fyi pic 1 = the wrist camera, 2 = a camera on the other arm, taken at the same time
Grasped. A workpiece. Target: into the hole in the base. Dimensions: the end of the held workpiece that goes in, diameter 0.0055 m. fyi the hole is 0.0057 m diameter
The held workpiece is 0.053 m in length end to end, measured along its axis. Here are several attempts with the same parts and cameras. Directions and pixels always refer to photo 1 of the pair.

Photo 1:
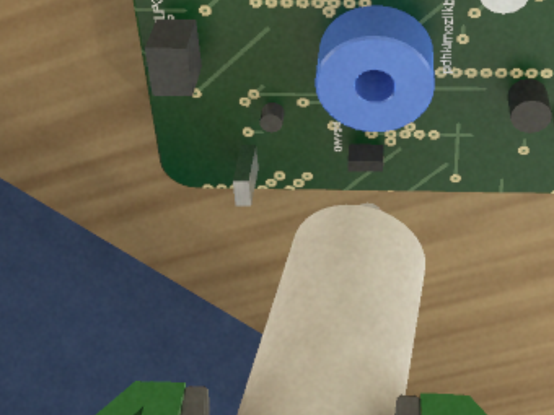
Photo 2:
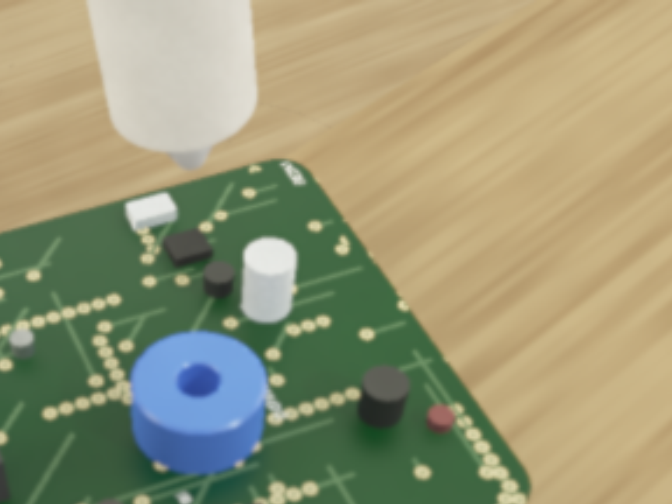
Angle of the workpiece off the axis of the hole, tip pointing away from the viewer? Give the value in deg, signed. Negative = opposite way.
1
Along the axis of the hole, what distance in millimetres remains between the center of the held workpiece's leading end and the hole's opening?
29.9 mm

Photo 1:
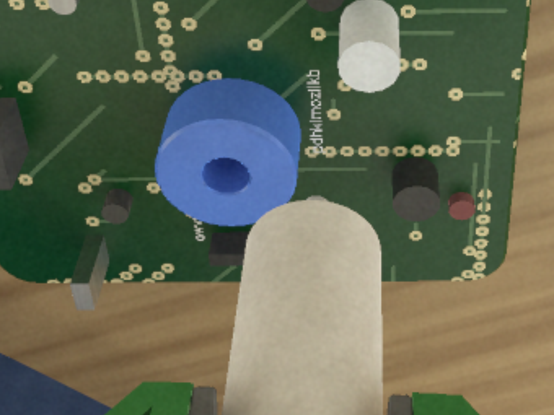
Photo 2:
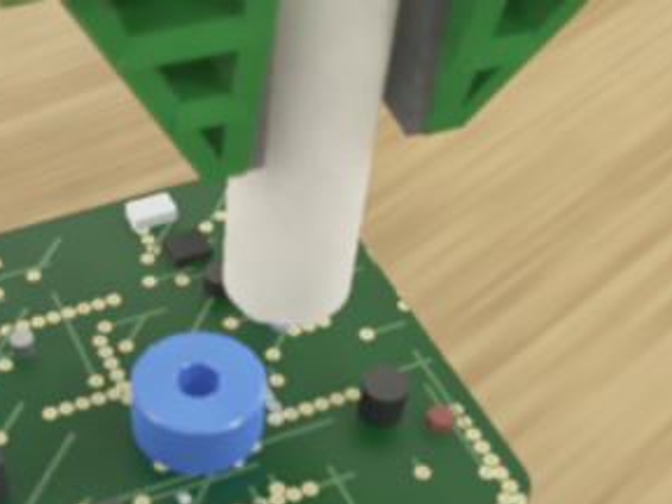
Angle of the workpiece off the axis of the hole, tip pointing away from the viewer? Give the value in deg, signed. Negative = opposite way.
0
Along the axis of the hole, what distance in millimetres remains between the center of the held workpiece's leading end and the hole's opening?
5.3 mm

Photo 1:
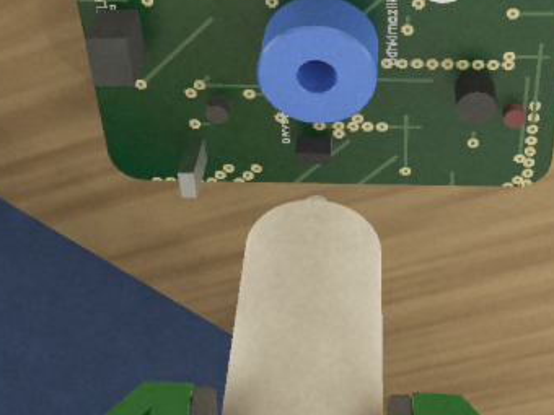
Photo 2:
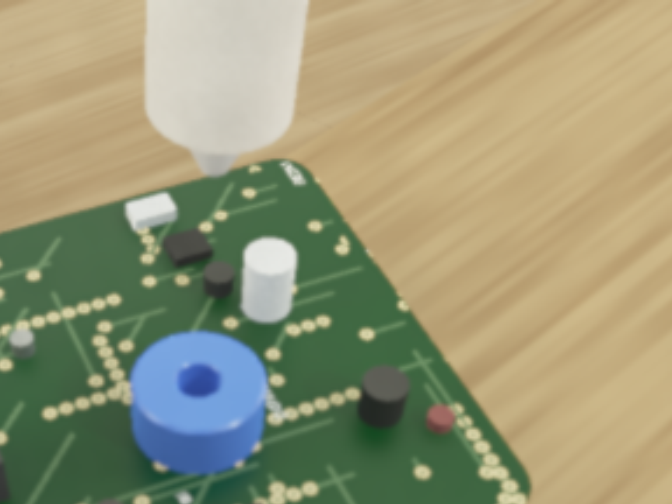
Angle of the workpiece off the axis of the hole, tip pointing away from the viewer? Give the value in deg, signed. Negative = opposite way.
0
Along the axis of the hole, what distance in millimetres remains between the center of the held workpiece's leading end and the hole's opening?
29.2 mm

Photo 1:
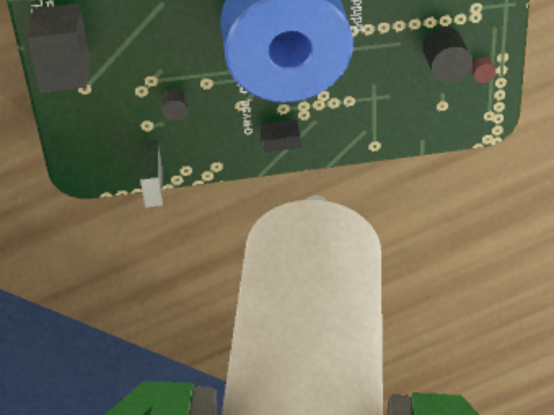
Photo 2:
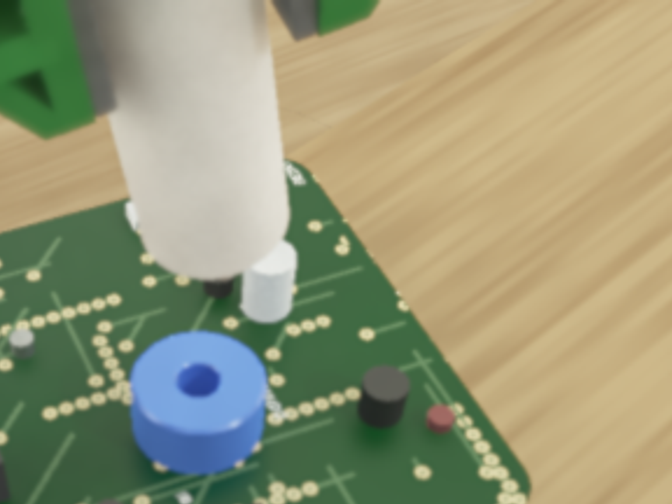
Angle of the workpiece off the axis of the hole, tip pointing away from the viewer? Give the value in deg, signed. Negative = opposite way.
-1
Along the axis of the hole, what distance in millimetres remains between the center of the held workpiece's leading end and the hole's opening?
23.8 mm

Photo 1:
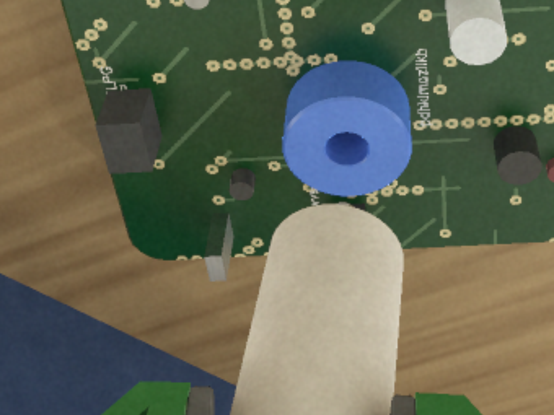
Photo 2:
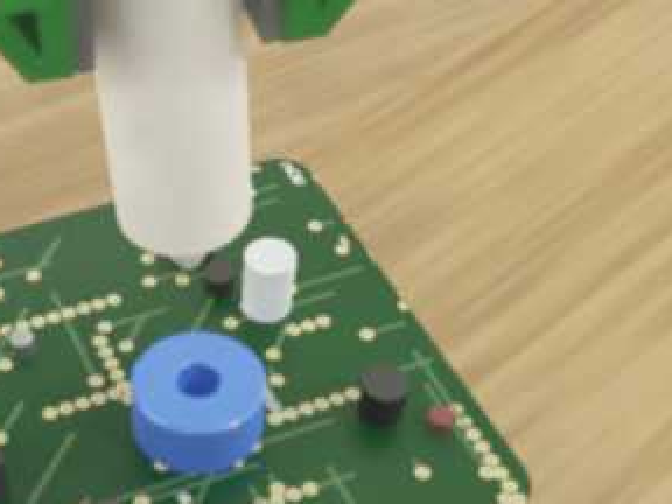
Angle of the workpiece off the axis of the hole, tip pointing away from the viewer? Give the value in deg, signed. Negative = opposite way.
2
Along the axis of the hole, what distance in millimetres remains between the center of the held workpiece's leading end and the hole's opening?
16.1 mm
